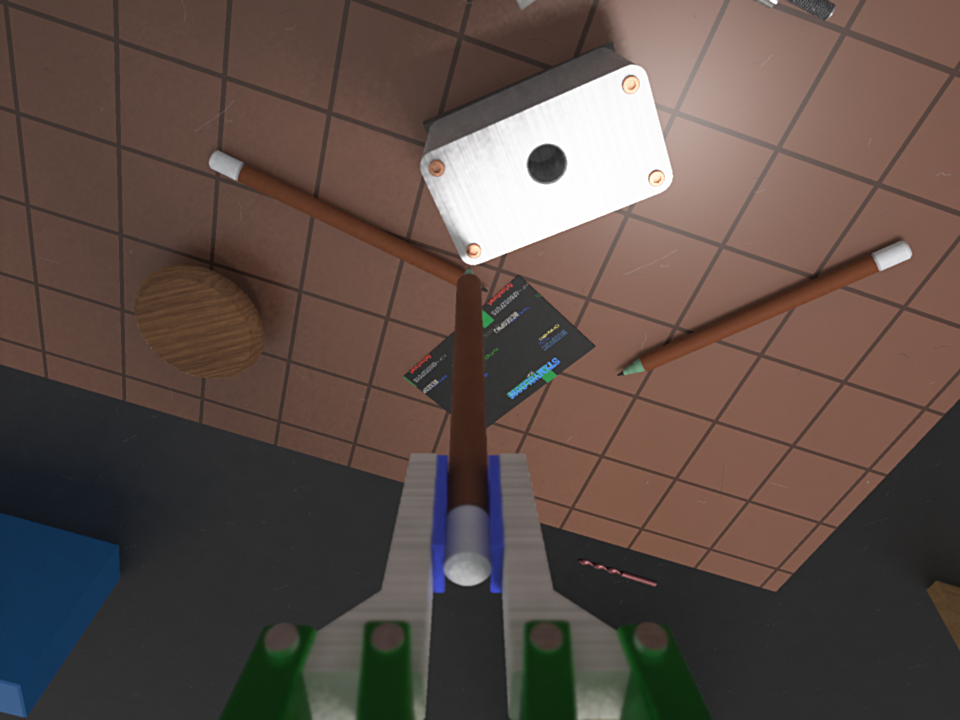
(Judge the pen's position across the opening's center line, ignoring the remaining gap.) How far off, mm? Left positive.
31.3 mm
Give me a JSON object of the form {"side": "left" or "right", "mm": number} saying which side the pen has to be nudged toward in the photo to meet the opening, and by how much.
{"side": "right", "mm": 31.3}
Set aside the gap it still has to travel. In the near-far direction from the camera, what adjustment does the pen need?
Move it nearer the camera.
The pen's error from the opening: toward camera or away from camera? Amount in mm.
Away from camera, 29.9 mm.
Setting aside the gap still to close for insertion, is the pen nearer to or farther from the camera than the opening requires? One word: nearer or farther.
farther
